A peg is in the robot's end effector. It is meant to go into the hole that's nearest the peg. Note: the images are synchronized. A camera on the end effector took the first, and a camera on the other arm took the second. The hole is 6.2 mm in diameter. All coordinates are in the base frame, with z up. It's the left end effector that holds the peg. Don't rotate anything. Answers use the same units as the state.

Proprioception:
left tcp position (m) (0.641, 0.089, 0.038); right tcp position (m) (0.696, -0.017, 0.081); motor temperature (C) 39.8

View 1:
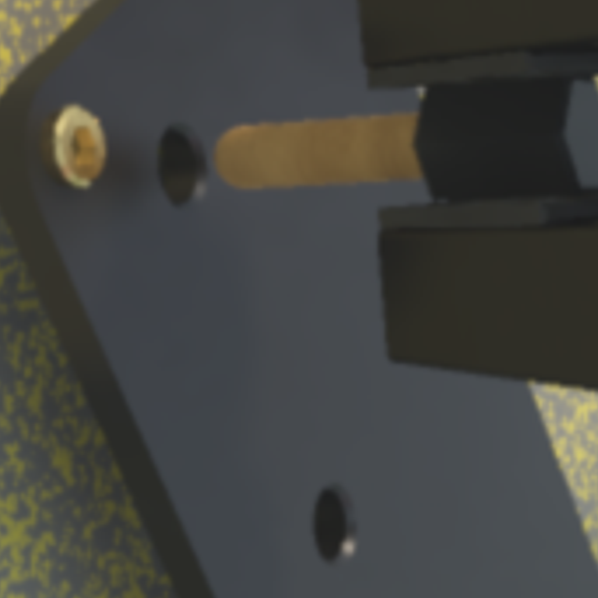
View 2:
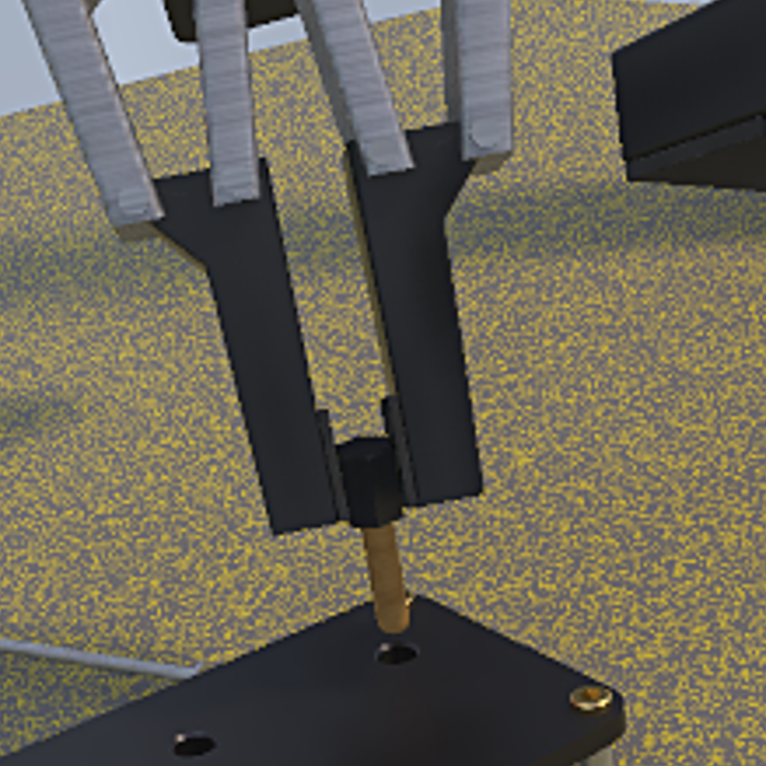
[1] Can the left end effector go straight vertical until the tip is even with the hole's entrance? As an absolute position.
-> (0.641, 0.089, 0.034)
